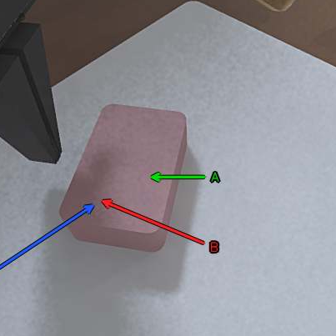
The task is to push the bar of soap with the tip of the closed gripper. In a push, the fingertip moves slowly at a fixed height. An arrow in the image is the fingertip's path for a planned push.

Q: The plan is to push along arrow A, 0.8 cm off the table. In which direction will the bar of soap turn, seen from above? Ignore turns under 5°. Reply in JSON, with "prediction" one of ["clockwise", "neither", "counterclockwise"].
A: {"prediction": "neither"}
